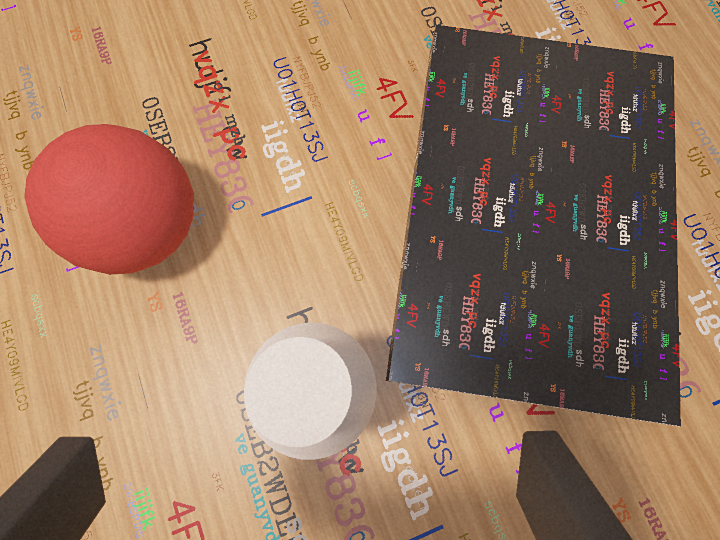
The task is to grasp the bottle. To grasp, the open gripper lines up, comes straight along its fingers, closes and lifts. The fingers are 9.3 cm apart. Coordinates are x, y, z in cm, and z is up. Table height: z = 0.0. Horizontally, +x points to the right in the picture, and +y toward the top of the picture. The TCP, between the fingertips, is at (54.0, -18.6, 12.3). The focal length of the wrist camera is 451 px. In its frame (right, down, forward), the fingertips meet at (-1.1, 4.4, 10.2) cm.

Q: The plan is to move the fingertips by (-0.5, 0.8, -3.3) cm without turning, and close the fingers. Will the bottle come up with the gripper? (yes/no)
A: yes

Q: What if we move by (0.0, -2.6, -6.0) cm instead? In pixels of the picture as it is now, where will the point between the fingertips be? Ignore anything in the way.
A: (327, 513)

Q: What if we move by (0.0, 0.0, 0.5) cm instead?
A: (309, 468)

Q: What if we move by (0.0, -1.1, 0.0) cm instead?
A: (310, 517)
